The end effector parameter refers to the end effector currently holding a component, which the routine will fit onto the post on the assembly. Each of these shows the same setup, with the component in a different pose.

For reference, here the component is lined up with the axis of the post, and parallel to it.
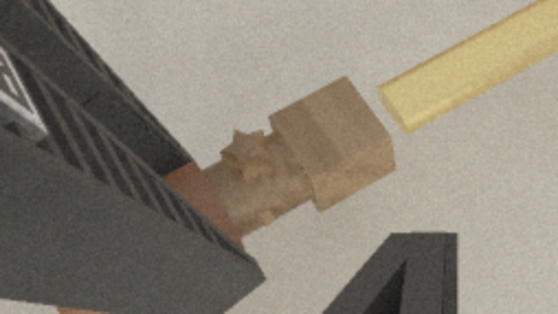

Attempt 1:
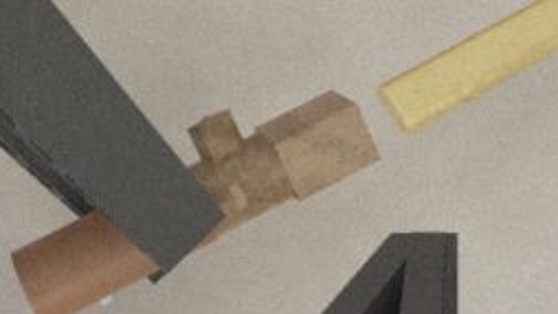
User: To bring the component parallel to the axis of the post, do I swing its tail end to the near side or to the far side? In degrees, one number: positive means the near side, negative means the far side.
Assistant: 1
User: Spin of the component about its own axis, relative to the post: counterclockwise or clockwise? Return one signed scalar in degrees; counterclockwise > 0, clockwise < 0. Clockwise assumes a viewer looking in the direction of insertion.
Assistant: 40
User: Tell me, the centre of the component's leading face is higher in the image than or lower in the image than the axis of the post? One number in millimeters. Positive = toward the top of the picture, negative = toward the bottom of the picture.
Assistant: 1.4
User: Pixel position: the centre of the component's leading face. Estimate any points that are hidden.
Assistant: (355, 123)
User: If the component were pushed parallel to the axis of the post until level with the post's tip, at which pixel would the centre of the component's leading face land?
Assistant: (391, 104)

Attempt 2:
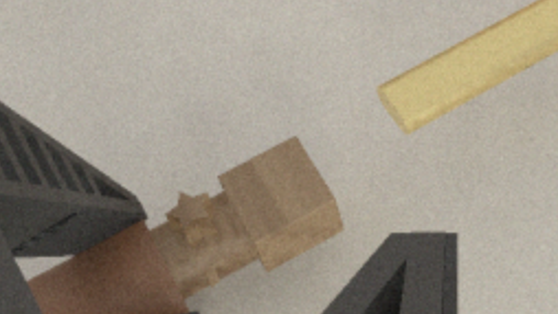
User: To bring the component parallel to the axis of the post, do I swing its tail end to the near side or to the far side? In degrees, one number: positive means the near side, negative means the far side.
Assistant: 2
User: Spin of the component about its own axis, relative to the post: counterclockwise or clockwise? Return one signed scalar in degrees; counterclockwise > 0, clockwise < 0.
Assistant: 0
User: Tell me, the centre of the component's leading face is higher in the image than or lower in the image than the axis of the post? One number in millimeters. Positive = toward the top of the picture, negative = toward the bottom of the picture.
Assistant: -6.1
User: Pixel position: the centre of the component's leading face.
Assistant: (320, 182)
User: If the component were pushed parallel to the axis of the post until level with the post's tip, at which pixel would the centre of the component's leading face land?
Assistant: (397, 139)

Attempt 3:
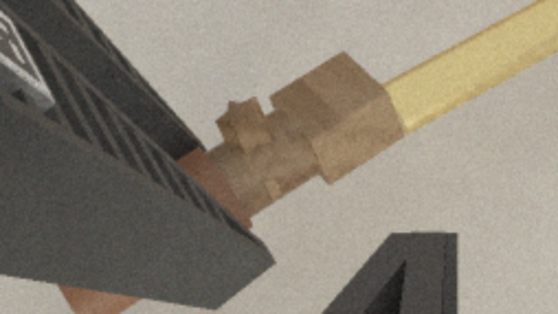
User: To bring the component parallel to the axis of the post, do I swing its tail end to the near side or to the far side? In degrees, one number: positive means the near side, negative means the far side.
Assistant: 0
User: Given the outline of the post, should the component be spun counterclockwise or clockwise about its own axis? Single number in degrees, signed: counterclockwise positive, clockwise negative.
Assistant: -16
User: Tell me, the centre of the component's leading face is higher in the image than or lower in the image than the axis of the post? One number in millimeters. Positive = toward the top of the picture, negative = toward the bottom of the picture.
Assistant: 5.2
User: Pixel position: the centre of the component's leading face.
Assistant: (374, 92)
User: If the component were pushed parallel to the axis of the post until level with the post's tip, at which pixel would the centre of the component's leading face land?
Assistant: (386, 86)

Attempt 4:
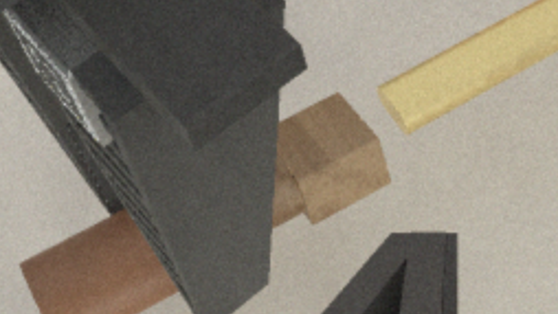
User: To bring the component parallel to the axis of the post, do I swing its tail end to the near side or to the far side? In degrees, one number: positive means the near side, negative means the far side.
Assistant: -1
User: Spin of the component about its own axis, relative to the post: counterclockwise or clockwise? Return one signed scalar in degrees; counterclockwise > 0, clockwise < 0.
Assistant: 14
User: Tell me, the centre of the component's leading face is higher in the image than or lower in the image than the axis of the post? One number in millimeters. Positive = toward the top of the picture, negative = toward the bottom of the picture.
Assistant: -2.0
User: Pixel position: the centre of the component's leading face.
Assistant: (364, 136)
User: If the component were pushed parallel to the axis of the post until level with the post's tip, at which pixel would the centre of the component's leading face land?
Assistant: (397, 118)

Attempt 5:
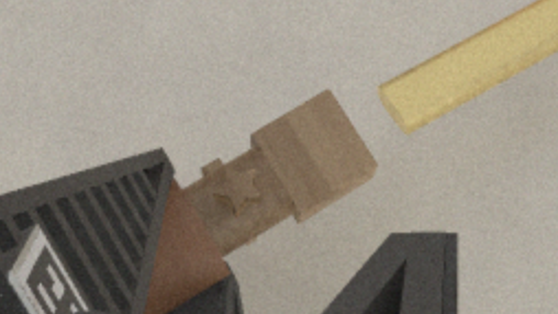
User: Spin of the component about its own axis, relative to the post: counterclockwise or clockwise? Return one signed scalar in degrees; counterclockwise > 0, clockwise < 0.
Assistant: -23
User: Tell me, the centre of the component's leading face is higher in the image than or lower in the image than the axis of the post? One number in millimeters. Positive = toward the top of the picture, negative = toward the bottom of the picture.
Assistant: -0.1
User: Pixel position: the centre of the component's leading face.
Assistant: (351, 133)
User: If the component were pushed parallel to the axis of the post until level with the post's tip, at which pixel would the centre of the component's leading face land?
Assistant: (392, 111)

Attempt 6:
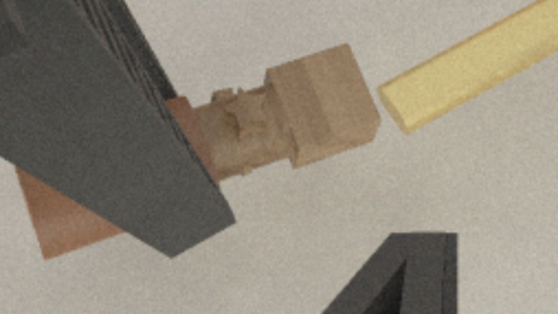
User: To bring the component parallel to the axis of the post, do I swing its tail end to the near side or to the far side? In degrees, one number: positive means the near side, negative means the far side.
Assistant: -3
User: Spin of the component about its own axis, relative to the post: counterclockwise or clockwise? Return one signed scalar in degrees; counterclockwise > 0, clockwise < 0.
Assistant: -19
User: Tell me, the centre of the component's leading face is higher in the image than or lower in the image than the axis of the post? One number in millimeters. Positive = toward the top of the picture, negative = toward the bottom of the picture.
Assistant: 6.9
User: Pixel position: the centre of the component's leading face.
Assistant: (360, 92)
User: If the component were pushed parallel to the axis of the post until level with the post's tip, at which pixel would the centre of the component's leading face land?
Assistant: (371, 86)

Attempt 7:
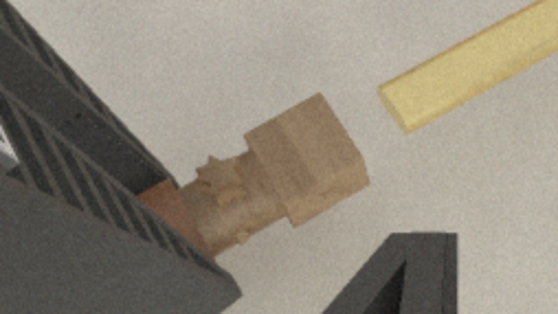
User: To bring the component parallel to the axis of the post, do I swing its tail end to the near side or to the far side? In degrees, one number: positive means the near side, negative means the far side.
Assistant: 3
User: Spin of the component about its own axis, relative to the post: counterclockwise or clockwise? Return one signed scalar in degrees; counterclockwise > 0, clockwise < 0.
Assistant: -6
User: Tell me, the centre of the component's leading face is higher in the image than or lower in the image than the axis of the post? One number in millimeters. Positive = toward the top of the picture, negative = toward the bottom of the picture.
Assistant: -0.3
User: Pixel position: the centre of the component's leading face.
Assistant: (345, 138)
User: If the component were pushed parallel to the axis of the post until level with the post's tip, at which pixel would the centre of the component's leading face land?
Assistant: (387, 114)
